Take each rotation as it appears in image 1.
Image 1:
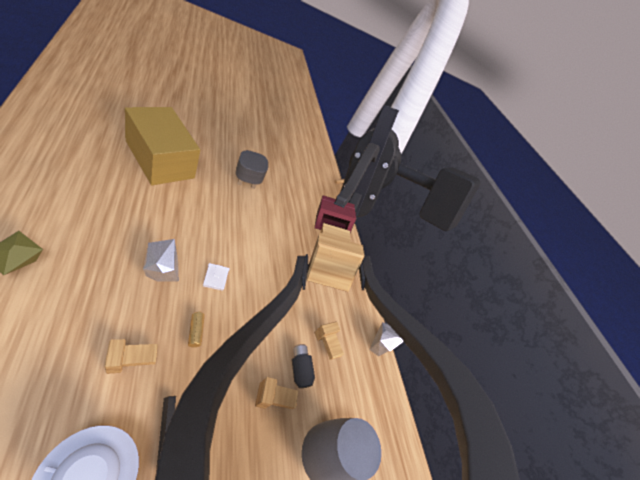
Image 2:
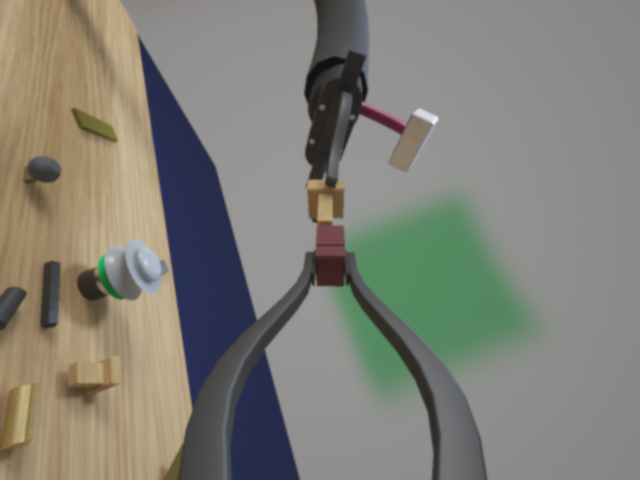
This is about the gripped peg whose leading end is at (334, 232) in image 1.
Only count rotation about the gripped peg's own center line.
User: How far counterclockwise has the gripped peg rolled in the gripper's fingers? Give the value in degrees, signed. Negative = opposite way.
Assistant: -18
